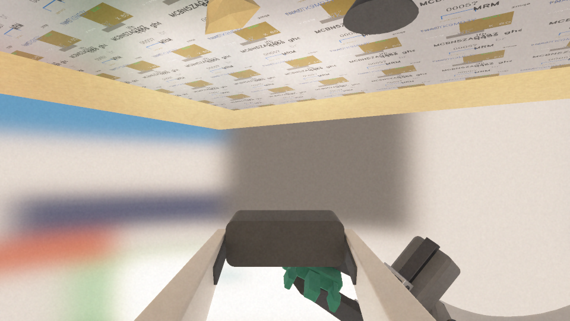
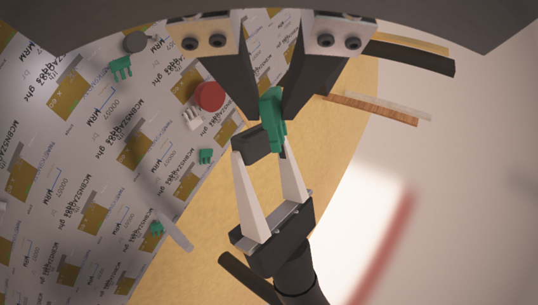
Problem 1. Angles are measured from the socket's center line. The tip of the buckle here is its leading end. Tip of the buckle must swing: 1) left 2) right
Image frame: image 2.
1
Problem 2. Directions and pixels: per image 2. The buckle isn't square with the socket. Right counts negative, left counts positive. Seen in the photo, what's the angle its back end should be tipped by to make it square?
-8°
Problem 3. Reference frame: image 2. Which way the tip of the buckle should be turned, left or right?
It should be turned to the left.
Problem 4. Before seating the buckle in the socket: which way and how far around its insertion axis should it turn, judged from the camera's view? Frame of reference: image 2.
clockwise 26°
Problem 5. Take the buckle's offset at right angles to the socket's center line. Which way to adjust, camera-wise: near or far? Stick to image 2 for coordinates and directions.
Far.
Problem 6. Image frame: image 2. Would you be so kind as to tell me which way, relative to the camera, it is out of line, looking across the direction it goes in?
Toward the camera
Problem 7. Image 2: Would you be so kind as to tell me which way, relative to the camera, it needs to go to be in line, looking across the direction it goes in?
Away from the camera
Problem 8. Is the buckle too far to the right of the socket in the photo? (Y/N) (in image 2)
Y
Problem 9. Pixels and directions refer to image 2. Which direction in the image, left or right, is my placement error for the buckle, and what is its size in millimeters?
Right, 17.8 mm
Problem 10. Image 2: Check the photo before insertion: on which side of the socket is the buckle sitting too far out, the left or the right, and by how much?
The right, 17.8 mm
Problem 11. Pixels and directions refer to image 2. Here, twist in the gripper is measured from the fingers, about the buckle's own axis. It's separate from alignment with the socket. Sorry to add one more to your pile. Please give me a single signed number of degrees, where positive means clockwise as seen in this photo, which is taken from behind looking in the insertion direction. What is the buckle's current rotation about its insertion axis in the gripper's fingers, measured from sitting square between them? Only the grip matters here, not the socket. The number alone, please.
13
